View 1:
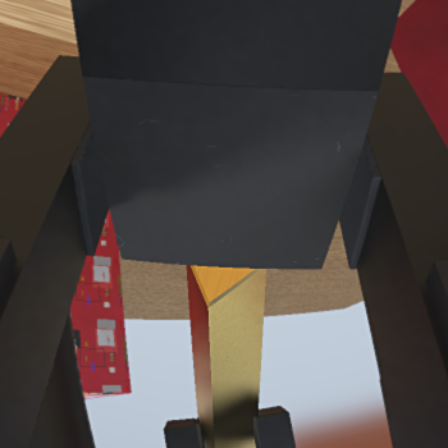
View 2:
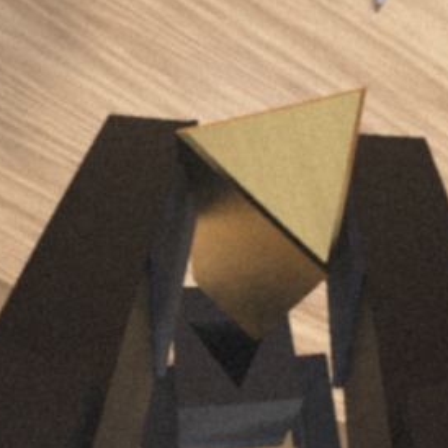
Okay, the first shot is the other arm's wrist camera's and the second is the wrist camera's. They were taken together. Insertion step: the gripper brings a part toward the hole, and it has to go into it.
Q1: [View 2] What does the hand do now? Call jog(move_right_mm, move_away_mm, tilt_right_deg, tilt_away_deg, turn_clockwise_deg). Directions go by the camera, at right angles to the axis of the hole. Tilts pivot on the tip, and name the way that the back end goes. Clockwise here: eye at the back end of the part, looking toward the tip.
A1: jog(-0.9, 2.3, -2, 20, 10)
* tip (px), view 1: (220, 272)
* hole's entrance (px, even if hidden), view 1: (225, 182)
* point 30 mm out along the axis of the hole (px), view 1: (222, 248)
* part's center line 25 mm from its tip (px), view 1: (221, 329)
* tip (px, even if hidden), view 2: (241, 294)
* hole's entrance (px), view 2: (233, 342)
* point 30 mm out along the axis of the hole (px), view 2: (237, 302)
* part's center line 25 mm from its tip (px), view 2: (246, 281)
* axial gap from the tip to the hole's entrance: 39.8 mm
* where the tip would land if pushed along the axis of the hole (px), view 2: (235, 348)
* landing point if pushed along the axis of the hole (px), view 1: (223, 190)
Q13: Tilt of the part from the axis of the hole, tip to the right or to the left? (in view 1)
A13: left
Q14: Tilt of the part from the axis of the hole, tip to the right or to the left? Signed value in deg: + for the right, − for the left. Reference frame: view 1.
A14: -2.5
